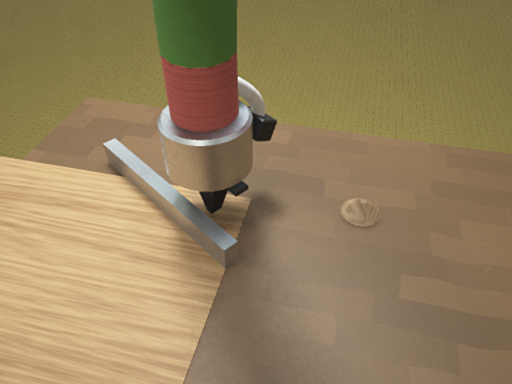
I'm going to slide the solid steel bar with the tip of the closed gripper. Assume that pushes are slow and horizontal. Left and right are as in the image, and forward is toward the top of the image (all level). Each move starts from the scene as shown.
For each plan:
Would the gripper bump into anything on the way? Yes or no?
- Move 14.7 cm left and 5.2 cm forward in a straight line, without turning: Yes
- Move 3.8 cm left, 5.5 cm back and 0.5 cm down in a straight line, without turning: Yes
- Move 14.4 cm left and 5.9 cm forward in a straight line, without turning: Yes
